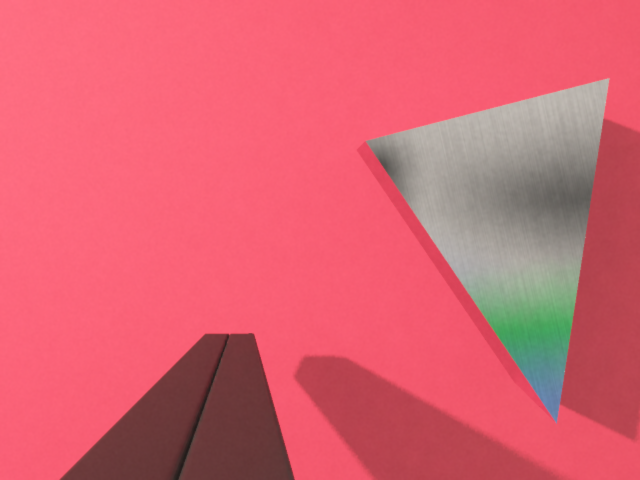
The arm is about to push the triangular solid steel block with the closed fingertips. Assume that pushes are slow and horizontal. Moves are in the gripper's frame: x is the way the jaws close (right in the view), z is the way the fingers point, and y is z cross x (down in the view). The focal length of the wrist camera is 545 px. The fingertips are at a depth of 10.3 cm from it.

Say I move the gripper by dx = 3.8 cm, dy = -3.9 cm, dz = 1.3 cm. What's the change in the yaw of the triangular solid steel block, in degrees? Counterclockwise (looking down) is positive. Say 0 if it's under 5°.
-35

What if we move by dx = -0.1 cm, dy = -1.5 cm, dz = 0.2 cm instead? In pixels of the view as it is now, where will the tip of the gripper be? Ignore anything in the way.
[223, 267]

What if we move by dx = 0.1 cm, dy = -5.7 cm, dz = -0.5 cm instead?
[203, 15]

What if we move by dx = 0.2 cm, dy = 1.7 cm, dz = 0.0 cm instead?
[247, 415]
